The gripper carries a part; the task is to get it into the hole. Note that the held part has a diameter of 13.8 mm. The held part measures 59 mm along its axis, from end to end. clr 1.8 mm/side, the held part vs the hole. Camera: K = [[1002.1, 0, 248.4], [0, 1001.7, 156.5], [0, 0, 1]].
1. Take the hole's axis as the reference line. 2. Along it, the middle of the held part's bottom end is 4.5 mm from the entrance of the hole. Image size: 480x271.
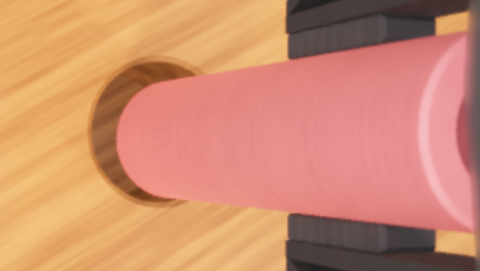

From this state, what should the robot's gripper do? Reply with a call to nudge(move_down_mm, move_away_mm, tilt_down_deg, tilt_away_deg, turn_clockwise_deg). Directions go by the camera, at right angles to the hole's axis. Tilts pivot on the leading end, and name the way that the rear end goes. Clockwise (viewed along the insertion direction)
nudge(-1.0, 0.4, 0, 0, 0)
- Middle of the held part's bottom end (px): [172, 139]
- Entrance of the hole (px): [161, 131]
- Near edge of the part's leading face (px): [116, 142]
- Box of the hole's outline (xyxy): [93, 61, 225, 202]
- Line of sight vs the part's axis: 21.6°
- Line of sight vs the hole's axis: 20.9°
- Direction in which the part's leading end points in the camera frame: [-0.44, -0.01, 0.90]
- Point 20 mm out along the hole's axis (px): [230, 127]
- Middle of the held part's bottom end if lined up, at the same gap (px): [175, 130]
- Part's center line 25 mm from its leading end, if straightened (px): [268, 135]
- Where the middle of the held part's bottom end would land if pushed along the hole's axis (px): [158, 140]
